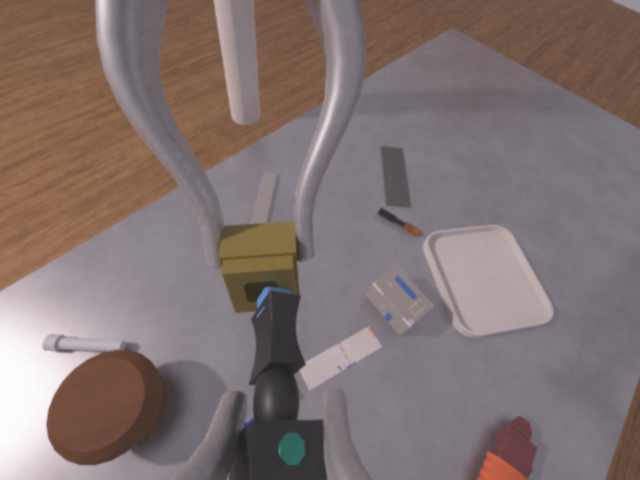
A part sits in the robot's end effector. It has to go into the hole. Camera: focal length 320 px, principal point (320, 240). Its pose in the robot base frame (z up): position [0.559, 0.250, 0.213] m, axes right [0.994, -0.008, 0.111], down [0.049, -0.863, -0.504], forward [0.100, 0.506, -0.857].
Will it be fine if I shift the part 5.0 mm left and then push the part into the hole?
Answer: Not yet. Tilt the part's back end 6° closer to the camera, pivoting on its leading end. Turn it 26° counterclockwise, as seen from its back end. Then make that move, and slide it straight in.
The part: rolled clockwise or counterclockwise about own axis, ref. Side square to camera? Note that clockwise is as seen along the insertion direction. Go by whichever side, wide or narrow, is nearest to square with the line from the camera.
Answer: Clockwise
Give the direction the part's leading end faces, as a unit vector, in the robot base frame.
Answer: [-0.08, 0.98, -0.17]
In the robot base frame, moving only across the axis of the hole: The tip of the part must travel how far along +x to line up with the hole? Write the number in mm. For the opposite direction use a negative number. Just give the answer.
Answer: -5.0
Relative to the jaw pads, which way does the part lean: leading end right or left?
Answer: Left
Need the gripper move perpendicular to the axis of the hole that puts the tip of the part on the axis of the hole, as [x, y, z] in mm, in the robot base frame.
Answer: [-5.0, -0.1, 0.7]
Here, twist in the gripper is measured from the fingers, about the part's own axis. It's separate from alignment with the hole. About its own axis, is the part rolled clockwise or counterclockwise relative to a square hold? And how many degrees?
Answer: Clockwise, 27°
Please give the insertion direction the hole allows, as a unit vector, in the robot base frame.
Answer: [-0.05, 0.96, -0.28]
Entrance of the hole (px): (261, 292)
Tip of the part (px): (274, 295)
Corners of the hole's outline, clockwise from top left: (242, 283), (276, 280), (280, 300), (247, 303)
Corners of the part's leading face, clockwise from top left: (266, 286), (292, 290), (282, 303), (257, 299)
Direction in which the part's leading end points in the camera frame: [-0.10, -0.77, 0.63]
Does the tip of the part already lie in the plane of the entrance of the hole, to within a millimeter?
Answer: Yes
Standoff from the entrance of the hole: 0.9 mm
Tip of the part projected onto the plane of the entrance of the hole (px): (274, 293)
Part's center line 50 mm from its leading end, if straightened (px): (272, 440)
